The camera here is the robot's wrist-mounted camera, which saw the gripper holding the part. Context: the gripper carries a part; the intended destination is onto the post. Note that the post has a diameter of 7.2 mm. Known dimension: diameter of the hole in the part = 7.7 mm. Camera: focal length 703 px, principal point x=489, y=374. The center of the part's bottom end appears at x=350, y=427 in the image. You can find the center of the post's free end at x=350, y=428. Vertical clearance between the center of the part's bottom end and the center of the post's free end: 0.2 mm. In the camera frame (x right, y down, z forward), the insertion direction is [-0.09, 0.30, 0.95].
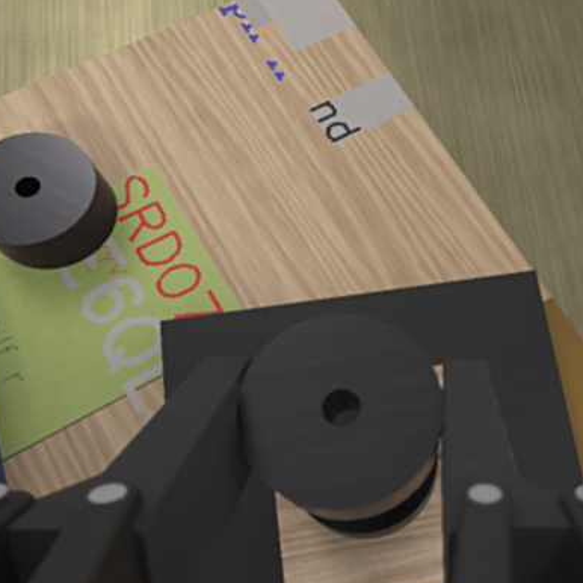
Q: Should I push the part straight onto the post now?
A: Yes. It's lined up and straight, so push it straight on.
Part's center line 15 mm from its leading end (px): x=342, y=410
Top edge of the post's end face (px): x=351, y=412
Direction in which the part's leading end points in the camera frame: [-0.09, 0.30, 0.95]
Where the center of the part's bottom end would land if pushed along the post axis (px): x=350, y=427
